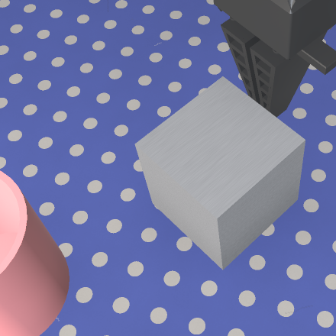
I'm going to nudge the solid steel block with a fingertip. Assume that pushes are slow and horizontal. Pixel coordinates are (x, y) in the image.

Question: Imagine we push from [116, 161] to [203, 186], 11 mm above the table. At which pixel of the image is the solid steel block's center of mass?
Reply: [222, 174]

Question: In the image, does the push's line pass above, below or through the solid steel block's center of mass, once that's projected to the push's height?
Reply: Through it

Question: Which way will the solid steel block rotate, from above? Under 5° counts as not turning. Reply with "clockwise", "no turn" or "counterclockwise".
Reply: no turn
